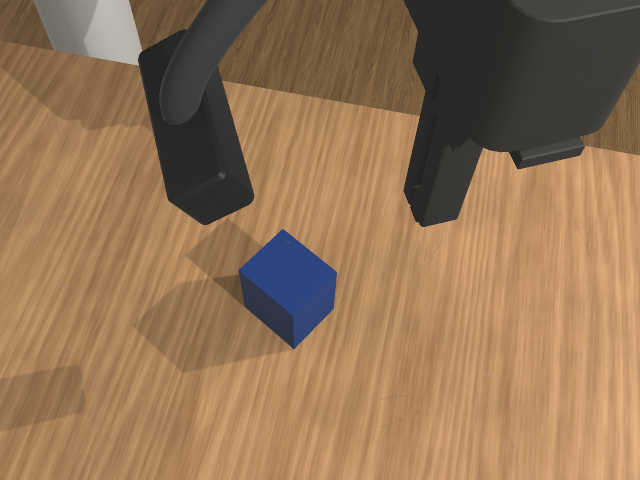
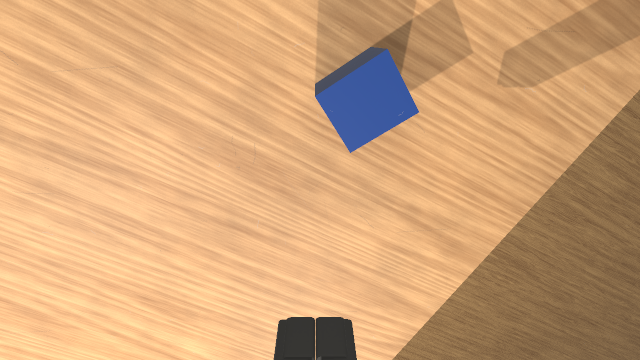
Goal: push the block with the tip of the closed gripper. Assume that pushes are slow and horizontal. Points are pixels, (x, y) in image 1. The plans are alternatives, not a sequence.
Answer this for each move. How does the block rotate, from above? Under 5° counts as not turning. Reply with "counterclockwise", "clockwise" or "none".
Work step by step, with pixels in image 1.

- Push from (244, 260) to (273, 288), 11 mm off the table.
Center of mass: (288, 290)
Looking along the push, its line passes 1 mm right of the center of mass.
That leaves almost no lever to turn it.
Answer: none

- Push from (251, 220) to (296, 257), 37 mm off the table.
Center of mass: (288, 290)
Looking along the push, its line passes 18 mm left of the center of mass.
Pushing on the left turns it clockwise.
Answer: clockwise

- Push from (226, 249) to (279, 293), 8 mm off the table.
Center of mass: (288, 290)
The line of the push goes through the center of mass.
That leaves almost no lever to turn it.
Answer: none

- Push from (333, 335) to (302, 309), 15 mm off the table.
Center of mass: (288, 290)
The line of the push goes through the center of mass.
That leaves almost no lever to turn it.
Answer: none
